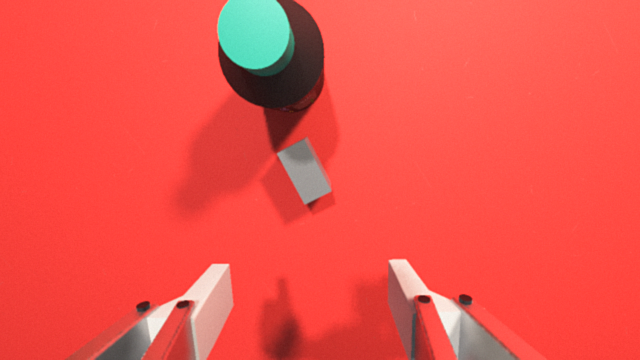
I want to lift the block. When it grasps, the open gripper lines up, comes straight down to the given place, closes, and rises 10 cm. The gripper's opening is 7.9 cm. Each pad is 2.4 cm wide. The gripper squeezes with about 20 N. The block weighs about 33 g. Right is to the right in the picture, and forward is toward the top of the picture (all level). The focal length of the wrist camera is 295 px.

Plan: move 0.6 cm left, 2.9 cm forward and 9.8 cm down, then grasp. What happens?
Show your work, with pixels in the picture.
Open fingertips: [258, 186] and [356, 183]
Their height above the table: 2.0 cm
Way in: clear.
The fingers overlap it by 1.7 cm from their tips.
Width at the pads: 2.9 cm
Once gripped, the pads press on it head-on.
Weight: about 33 g
Center of mass: [306, 168], 1.4 cm horizontally from the middle of where it's gripped
The pads can hold that.
Answer: It's held firmly, and lifts cleanly.

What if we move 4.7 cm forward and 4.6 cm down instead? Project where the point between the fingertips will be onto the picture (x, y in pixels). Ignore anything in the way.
[312, 175]

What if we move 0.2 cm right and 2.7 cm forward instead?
[312, 233]

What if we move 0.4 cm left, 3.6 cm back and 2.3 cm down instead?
[305, 318]

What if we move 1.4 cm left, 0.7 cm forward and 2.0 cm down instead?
[286, 252]

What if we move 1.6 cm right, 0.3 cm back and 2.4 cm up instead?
[344, 320]

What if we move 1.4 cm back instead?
[309, 307]

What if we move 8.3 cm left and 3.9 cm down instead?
[182, 249]

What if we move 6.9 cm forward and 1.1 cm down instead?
[309, 145]
